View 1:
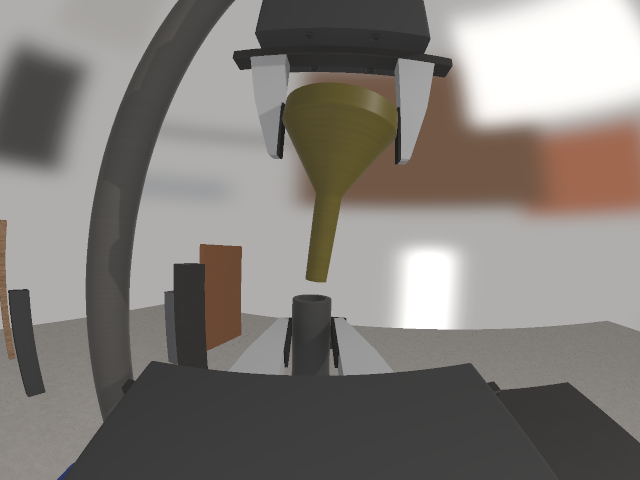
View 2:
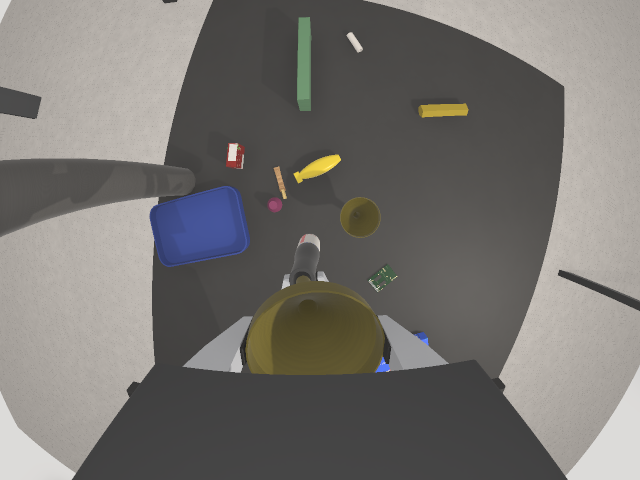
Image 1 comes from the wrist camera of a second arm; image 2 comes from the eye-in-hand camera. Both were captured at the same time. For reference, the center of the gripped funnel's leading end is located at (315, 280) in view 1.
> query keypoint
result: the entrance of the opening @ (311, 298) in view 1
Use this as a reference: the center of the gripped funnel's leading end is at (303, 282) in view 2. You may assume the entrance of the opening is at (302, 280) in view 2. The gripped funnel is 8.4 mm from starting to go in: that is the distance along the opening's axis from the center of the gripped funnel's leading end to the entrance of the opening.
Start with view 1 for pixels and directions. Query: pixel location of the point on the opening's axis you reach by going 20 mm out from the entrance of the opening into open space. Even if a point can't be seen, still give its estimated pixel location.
(312, 256)
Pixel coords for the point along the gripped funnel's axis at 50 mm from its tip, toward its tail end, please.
(331, 177)
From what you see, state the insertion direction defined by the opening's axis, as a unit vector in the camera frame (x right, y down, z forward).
[-0.02, 1.00, 0.01]
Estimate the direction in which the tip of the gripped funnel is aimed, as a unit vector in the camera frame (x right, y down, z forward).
[-0.15, 0.99, 0.01]
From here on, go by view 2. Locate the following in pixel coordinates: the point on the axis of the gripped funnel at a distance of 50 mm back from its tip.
(309, 315)
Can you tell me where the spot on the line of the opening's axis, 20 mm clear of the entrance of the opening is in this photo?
(299, 291)
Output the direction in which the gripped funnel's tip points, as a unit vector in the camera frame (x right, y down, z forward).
[-0.12, -0.21, 0.97]
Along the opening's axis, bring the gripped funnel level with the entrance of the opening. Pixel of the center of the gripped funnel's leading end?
(304, 278)
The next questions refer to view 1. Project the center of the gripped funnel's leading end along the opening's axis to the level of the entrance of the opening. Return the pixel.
(315, 297)
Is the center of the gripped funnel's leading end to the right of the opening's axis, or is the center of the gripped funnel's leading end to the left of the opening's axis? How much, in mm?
right, 2 mm
